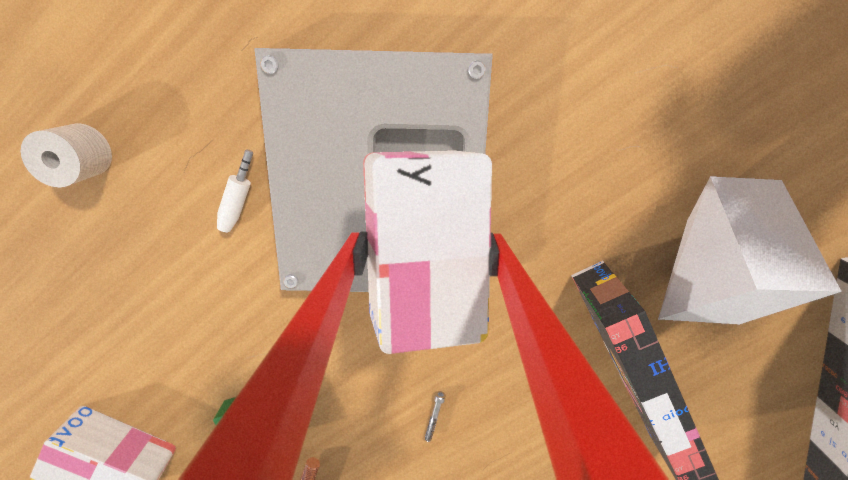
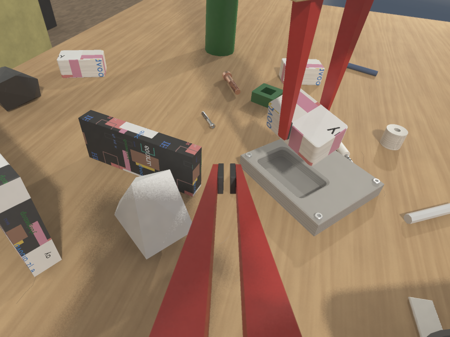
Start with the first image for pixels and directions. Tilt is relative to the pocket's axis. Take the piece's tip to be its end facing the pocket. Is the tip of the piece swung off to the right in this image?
No.
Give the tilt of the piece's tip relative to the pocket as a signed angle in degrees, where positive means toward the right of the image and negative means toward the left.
-12.9°
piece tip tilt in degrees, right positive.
-12.9
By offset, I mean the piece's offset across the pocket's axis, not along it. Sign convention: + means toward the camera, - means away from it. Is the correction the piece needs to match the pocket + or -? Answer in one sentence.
The correction is -.
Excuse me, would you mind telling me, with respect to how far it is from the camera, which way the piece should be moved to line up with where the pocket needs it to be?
Farther from the camera
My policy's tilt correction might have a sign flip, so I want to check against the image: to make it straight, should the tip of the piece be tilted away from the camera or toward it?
The tip should be tilted toward the camera.
